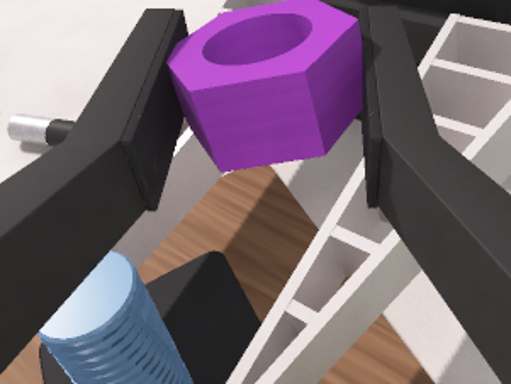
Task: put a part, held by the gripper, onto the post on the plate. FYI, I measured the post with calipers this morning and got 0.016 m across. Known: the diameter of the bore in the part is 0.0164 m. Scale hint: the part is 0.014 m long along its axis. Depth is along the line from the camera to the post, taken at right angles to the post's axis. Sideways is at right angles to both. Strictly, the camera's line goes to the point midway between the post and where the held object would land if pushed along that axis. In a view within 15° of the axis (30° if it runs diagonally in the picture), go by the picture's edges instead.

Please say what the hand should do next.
Tilt the part's top 3° right and 8° closer to the camera, pivoting on its leading end. Move the part 35.8 mm left and 3.3 mm closer to the camera. Then slide it straight on.

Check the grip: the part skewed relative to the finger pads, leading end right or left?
Right

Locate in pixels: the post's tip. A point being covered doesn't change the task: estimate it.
x=83, y=291

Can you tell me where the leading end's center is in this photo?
x=279, y=114

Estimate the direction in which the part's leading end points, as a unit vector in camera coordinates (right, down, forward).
[0.19, 0.84, 0.51]

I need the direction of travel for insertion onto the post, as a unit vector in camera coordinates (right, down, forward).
[0.07, 0.80, 0.60]

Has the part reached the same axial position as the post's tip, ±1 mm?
No

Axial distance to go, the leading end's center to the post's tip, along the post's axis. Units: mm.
16.9 mm

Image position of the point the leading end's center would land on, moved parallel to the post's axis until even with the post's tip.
x=292, y=187

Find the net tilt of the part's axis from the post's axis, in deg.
9°
